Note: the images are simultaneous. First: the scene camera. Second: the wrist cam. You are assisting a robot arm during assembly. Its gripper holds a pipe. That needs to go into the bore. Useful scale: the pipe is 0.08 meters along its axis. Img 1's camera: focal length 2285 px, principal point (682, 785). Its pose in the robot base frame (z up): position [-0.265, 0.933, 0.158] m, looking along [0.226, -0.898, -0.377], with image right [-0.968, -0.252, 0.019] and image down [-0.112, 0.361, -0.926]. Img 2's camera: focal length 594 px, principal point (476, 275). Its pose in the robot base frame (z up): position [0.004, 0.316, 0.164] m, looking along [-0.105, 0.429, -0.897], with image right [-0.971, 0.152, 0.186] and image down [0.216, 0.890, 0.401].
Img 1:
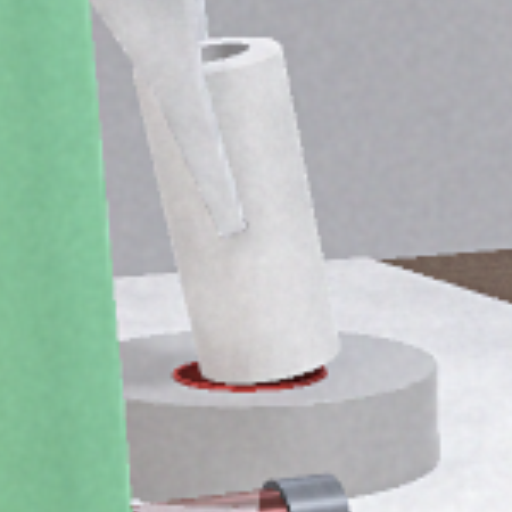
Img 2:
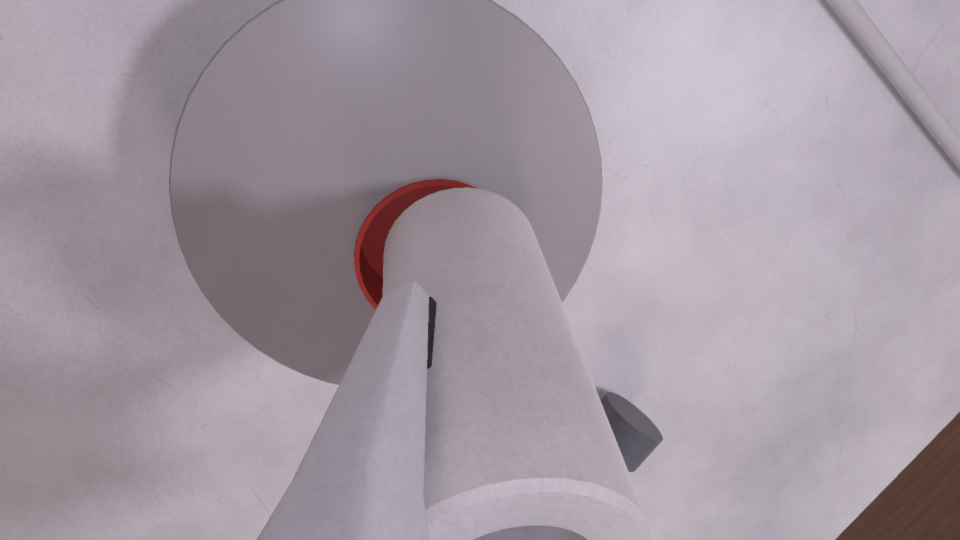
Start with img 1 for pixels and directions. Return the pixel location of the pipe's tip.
(270, 358)
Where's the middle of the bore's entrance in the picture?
(250, 371)
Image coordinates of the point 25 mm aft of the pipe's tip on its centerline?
(251, 267)
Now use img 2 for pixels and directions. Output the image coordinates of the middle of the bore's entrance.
(437, 260)
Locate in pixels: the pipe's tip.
(461, 257)
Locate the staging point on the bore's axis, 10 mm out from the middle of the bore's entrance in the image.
(442, 276)
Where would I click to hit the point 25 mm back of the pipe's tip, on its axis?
(472, 321)
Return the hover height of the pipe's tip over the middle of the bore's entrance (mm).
3.6
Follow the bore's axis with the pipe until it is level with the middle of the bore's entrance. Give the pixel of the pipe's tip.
(458, 252)
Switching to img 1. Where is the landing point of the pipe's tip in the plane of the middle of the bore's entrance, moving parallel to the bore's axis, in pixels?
(271, 372)
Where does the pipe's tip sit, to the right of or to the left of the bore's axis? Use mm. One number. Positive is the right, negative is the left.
5.5
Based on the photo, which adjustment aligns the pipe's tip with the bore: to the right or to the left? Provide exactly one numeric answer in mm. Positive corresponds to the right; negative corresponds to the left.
-5.5
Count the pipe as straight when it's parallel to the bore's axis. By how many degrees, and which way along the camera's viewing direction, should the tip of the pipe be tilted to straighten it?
6° toward the camera
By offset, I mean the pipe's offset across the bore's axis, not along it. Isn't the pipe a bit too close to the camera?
Yes
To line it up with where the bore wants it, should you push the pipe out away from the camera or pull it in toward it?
Push out
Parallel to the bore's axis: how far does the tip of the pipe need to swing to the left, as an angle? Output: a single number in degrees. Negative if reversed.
9
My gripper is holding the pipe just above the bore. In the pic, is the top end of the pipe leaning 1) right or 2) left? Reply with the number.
2
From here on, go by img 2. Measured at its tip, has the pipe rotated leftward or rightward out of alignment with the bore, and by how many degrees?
Rightward, 7°
